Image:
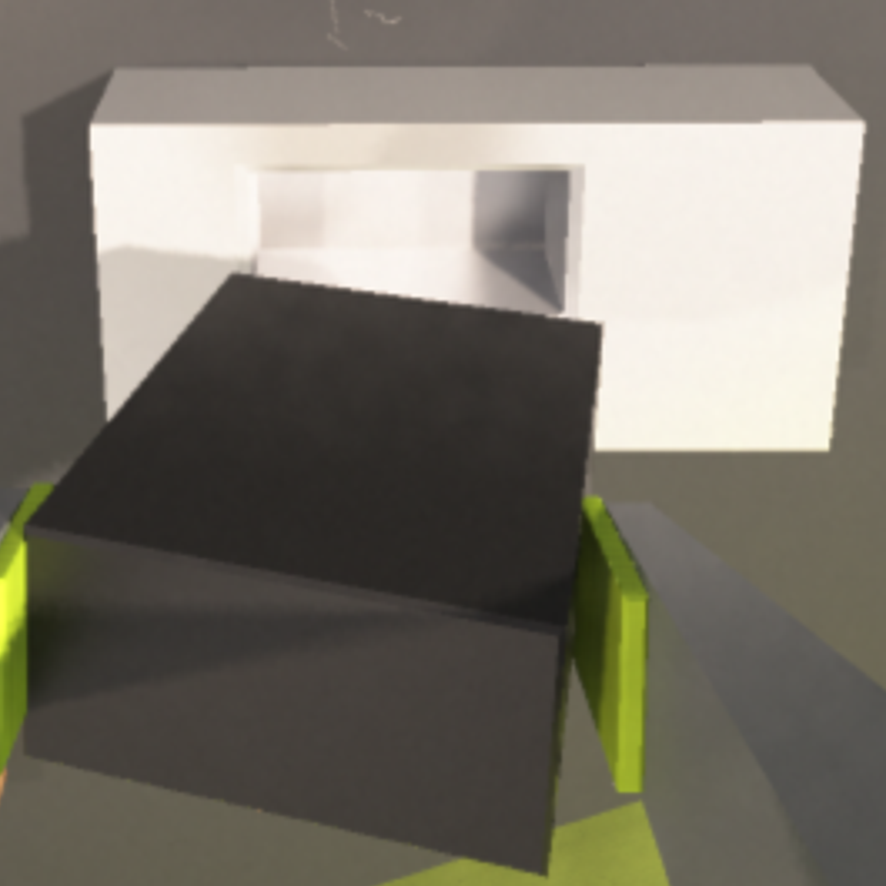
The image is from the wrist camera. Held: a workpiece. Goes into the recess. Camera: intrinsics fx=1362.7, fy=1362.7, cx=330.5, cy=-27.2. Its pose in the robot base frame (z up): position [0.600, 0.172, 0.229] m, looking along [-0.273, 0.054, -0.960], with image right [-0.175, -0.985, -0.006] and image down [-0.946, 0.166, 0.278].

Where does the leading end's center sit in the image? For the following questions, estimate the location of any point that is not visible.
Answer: (408, 380)
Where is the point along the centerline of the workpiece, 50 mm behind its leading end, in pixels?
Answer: (316, 602)
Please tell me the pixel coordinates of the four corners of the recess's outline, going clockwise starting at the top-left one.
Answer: (246, 176), (572, 175), (565, 321), (250, 321)
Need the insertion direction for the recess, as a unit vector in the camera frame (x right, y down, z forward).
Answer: [0.01, -0.28, 0.96]
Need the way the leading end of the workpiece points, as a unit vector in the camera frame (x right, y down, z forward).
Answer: [0.24, -0.17, 0.96]
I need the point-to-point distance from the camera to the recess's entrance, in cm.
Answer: 22.9 cm
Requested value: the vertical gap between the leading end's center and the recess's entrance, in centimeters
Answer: 3.76 cm
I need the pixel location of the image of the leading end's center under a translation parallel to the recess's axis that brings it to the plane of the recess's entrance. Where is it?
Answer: (397, 251)
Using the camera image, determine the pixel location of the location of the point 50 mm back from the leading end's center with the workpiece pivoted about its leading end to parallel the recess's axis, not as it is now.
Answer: (432, 656)
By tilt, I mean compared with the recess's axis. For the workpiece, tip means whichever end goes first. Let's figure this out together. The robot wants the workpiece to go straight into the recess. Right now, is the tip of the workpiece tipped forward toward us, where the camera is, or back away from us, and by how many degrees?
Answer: Back away from us, 7 degrees.
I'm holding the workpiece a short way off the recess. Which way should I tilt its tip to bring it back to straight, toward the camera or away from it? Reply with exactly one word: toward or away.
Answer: toward
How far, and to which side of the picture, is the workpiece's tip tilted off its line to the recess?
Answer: 13° to the right
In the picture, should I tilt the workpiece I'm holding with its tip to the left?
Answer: Yes
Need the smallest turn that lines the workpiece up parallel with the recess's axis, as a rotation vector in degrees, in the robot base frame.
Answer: [12, -8, 0]
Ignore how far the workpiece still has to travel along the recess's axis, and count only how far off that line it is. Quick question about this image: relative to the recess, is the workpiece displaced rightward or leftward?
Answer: It's displaced leftward.
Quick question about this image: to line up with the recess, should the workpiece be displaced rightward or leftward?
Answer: It should be displaced rightward.
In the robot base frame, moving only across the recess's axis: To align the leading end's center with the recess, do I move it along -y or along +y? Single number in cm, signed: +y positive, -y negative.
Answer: -0.19
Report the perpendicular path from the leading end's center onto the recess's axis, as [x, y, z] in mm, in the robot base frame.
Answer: [-0.1, -1.9, 0.0]
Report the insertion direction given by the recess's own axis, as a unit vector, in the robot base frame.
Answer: [0.00, 0.00, -1.00]
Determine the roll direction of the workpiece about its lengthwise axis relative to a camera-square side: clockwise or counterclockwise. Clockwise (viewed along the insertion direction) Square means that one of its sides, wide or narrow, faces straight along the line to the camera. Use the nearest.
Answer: counterclockwise
